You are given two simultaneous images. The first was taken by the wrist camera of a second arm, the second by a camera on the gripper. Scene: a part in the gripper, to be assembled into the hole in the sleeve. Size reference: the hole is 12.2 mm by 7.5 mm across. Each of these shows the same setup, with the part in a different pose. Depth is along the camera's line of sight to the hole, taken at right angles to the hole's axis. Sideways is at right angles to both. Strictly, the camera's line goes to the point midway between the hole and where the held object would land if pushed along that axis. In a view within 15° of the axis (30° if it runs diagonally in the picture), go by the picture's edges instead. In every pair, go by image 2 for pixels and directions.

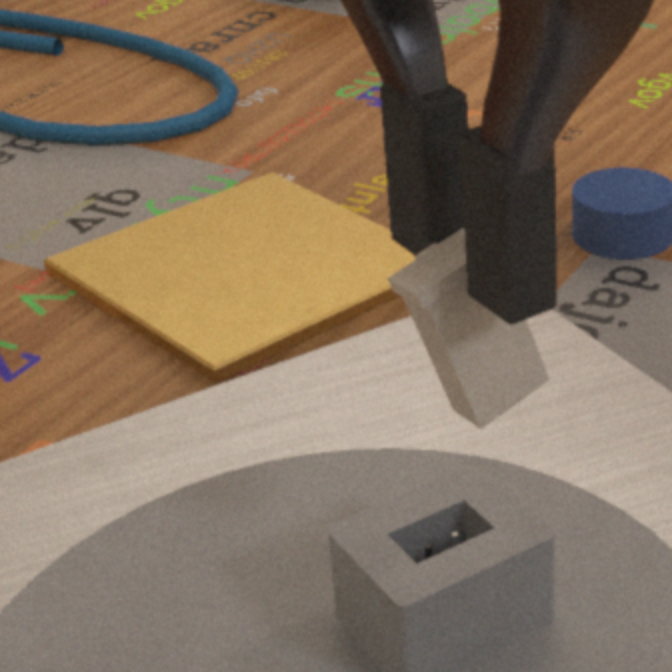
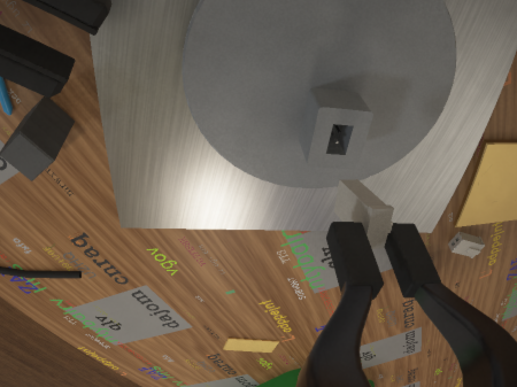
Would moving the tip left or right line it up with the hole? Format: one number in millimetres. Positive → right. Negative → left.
6

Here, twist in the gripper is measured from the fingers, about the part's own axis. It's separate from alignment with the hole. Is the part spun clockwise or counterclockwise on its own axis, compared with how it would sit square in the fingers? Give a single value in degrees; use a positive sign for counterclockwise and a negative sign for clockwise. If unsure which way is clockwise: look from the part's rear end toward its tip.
1

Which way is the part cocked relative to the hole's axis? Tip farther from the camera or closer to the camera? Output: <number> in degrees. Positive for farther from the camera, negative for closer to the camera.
10
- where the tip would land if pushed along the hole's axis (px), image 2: [332, 163]
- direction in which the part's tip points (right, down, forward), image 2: [-0.13, -0.51, 0.85]

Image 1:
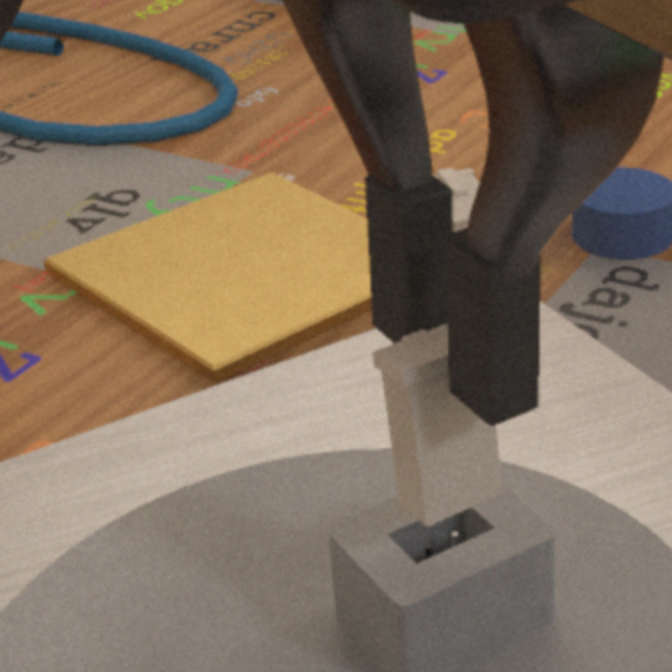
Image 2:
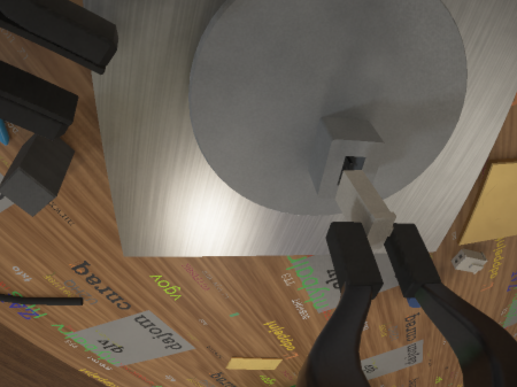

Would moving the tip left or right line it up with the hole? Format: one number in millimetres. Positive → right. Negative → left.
3

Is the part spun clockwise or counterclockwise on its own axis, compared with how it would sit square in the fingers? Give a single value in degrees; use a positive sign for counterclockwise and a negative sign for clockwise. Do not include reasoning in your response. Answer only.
0
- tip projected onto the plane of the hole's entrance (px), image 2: [340, 169]
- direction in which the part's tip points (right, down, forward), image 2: [-0.14, -0.71, 0.69]

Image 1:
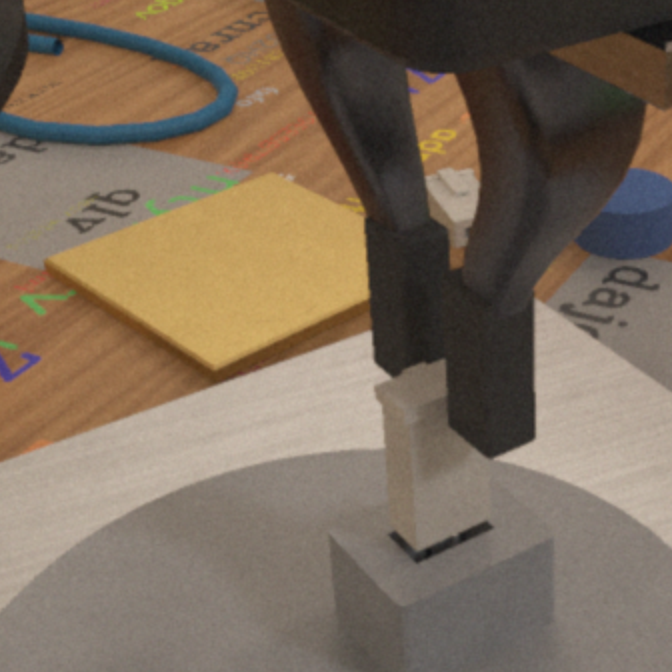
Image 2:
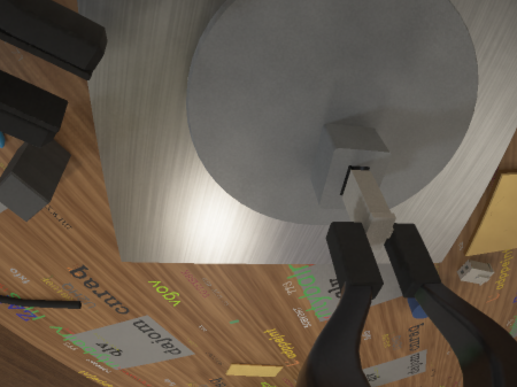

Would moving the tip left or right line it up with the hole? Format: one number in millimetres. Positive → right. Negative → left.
0

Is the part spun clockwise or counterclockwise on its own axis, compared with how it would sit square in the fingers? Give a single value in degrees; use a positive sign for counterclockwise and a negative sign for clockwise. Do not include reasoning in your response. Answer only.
0

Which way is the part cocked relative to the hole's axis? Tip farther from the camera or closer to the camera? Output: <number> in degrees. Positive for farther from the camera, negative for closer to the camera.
0
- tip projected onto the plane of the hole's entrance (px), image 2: [354, 181]
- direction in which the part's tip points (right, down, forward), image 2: [0.00, -0.72, 0.69]

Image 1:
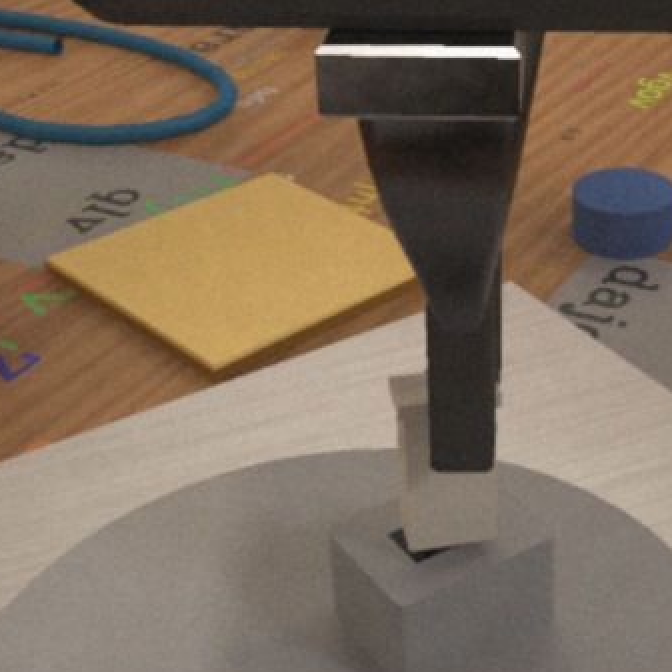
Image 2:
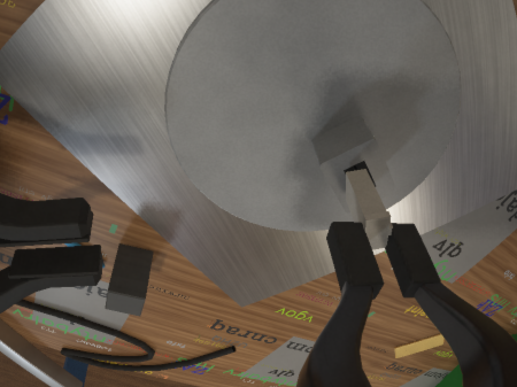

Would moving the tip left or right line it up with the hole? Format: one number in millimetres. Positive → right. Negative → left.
2

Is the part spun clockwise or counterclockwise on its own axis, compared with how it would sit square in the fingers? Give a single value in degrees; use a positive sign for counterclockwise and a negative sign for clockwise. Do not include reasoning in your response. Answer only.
15

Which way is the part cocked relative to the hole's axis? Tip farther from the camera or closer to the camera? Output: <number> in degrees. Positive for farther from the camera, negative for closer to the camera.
-2
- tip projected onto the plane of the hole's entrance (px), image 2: [354, 181]
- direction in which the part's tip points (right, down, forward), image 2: [0.00, -0.72, 0.69]
